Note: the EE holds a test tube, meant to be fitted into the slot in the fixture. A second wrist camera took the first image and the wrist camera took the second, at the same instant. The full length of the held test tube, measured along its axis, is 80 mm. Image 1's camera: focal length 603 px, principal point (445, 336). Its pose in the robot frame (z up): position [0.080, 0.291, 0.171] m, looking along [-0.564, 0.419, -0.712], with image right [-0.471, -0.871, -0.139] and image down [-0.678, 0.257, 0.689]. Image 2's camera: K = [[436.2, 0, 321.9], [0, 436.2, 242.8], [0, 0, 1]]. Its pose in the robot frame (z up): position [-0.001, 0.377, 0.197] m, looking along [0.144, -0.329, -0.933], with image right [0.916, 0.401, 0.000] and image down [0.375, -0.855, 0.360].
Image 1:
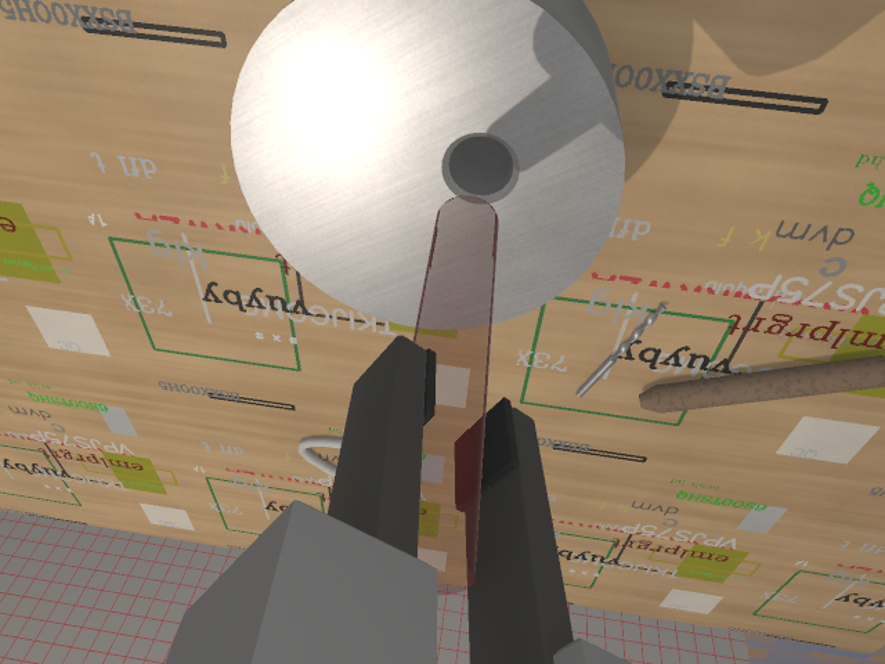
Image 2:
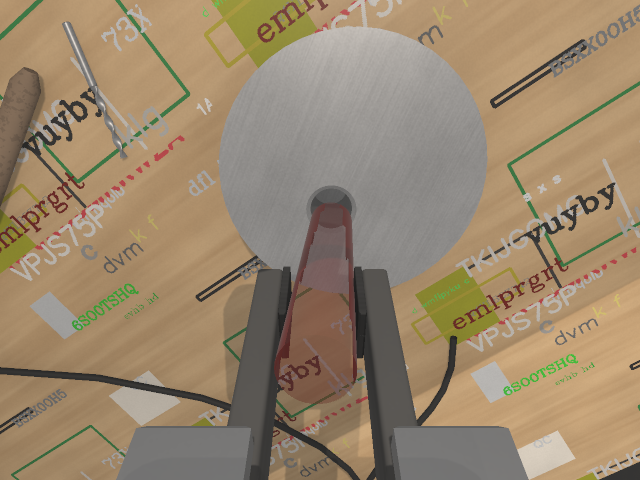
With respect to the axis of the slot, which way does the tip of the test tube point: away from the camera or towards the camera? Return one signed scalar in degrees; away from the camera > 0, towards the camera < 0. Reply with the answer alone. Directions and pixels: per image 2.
0
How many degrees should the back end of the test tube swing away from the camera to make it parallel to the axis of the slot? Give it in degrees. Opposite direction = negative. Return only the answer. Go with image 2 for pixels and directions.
0
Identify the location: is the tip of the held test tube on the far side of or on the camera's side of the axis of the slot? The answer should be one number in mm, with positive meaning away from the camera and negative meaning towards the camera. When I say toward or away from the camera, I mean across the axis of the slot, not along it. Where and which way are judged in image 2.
-2
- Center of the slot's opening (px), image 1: (480, 170)
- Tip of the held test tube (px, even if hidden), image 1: (467, 219)
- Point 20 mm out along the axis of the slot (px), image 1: (471, 214)
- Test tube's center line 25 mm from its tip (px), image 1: (458, 294)
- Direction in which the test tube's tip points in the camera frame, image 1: [0.10, -0.72, 0.69]
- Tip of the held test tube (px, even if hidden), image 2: (331, 221)
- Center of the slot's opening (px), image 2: (331, 210)
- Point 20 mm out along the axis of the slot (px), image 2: (332, 227)
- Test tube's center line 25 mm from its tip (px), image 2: (328, 248)
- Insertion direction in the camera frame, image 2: [0.00, -0.36, 0.93]
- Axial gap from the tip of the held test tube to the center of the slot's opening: 19 mm
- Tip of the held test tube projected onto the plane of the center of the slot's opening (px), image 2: (330, 205)
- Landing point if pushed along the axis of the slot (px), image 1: (476, 176)
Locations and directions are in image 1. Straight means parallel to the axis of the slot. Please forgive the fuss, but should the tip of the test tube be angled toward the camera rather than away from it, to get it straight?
No
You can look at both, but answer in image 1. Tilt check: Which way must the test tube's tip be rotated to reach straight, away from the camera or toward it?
The tip must be rotated 2° away from the camera.
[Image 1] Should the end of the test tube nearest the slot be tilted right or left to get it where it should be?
right
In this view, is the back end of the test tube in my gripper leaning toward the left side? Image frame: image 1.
No
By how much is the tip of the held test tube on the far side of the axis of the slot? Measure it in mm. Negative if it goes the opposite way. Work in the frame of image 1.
2
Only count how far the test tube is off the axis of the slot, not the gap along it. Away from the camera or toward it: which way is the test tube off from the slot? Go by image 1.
away
